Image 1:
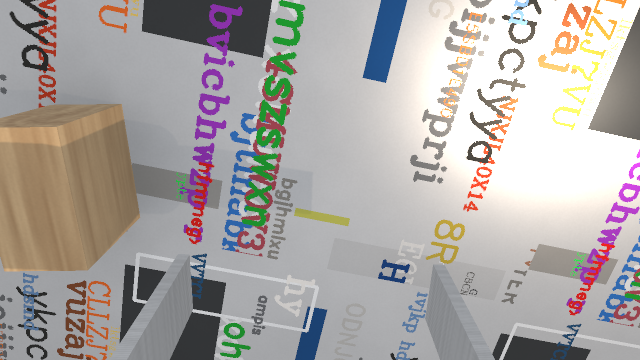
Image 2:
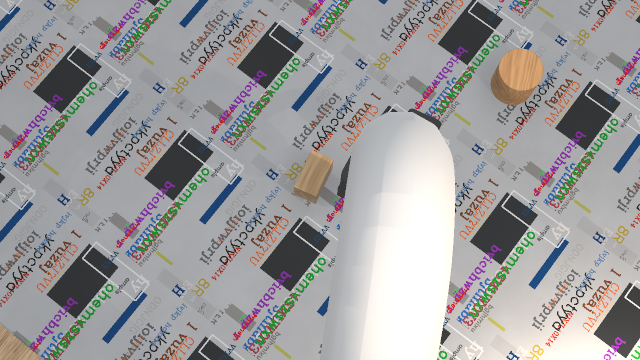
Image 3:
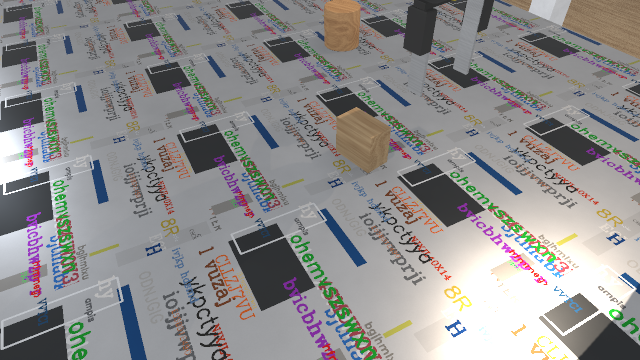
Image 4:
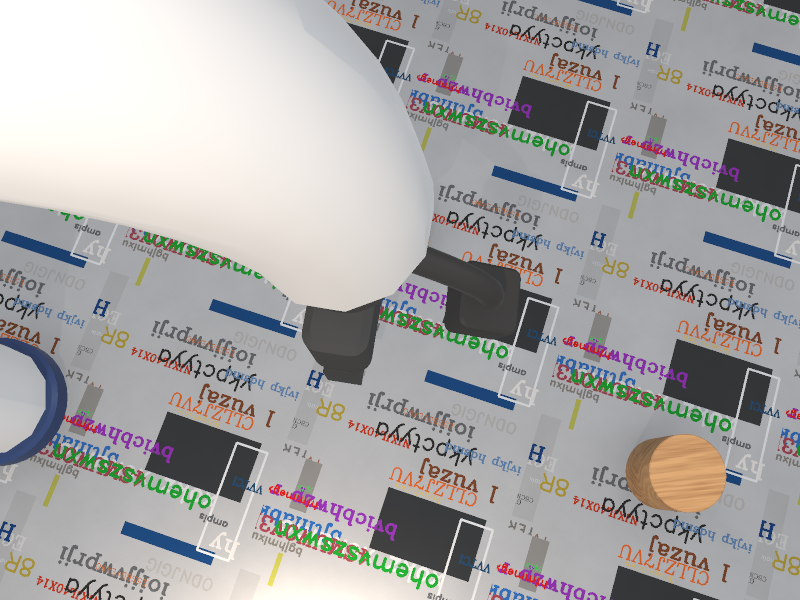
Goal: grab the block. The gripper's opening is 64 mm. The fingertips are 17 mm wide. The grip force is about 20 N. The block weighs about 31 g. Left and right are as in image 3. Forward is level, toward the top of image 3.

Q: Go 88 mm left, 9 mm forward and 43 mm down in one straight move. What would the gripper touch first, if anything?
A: The block
